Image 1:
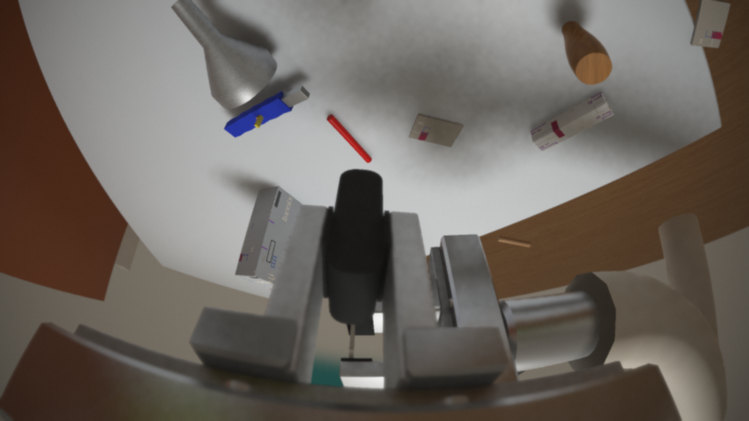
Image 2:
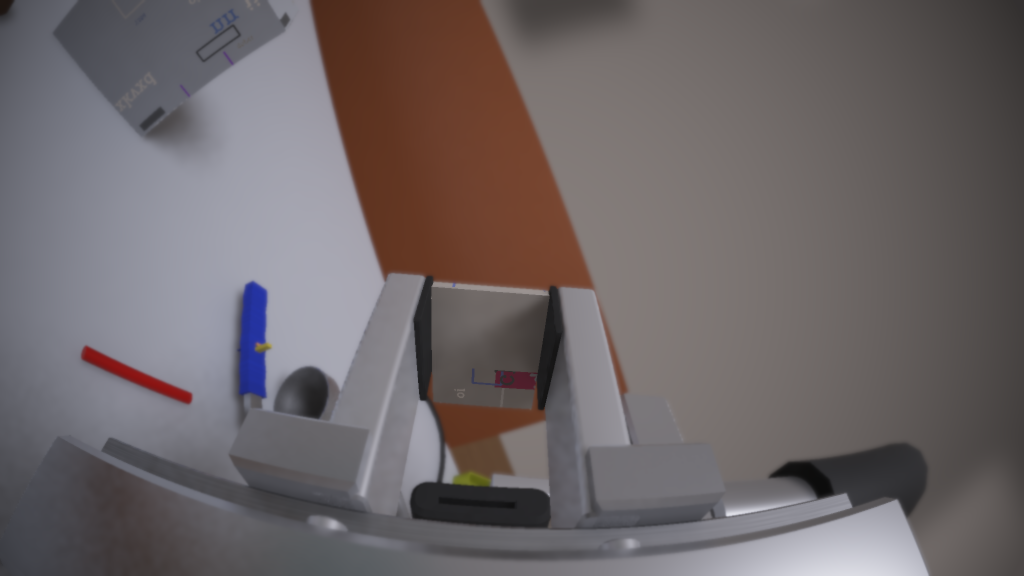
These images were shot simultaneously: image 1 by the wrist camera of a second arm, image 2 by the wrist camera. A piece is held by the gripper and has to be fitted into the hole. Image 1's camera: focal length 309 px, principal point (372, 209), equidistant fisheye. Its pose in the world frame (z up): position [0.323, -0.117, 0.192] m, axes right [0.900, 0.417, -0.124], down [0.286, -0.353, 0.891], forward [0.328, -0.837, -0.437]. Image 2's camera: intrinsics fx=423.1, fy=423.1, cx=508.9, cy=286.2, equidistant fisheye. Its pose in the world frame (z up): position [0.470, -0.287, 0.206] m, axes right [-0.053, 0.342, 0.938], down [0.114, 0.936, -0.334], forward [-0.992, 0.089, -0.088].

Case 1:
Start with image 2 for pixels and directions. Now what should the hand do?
It's lined up and straight, so push it straight in.
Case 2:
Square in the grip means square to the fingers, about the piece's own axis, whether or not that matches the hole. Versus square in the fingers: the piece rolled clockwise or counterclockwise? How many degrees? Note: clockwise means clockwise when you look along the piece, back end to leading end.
0 degrees
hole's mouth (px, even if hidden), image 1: (357, 267)
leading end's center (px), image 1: (352, 326)
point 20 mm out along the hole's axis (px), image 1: (355, 298)
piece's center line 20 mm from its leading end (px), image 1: (351, 344)
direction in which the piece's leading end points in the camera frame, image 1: [0.09, -0.77, -0.63]
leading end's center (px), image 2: (482, 403)
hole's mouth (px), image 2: (476, 502)
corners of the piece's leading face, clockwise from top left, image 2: (434, 396), (531, 404), (531, 409), (433, 402)
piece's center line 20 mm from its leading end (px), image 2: (487, 336)
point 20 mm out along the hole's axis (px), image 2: (478, 464)
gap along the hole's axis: 44.2 mm
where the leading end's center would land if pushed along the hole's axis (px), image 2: (476, 502)
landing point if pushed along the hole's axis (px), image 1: (357, 267)
